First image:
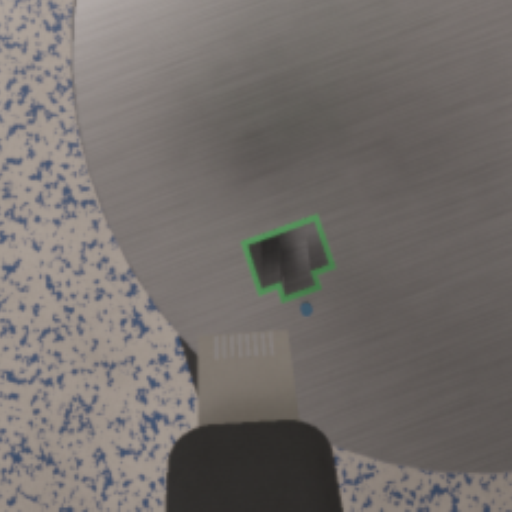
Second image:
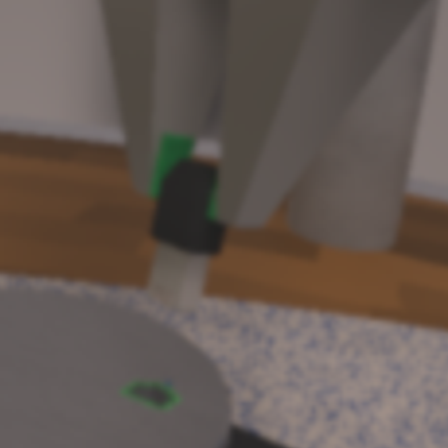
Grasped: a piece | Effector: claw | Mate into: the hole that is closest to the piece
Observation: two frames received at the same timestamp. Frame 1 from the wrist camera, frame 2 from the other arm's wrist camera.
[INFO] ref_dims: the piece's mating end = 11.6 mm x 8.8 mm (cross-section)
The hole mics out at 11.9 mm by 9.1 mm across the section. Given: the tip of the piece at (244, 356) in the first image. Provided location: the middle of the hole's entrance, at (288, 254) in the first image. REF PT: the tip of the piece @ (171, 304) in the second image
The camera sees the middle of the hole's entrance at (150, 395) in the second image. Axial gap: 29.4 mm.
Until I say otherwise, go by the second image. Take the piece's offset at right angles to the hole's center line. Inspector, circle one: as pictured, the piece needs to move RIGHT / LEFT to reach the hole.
Left
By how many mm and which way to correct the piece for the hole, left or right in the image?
3.0 mm left
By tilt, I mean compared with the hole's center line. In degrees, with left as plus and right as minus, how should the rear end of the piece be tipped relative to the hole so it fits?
+6°
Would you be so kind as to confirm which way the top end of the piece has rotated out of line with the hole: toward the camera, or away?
Away
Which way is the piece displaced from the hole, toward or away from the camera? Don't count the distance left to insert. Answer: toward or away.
toward
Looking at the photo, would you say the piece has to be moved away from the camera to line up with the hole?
Yes
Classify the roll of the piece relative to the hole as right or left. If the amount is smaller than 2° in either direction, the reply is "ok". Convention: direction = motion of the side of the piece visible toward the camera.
left
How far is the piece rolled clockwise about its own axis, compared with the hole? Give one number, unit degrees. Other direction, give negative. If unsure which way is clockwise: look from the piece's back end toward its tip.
16
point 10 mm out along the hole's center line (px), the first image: (290, 287)
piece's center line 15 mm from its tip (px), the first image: (251, 469)
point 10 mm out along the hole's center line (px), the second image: (153, 362)
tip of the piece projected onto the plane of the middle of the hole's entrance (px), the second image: (160, 408)
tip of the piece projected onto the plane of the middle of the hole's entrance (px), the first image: (247, 243)
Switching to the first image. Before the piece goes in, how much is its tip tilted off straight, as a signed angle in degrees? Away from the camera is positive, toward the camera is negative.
-11°
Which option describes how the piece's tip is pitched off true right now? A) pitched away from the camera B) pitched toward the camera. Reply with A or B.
B
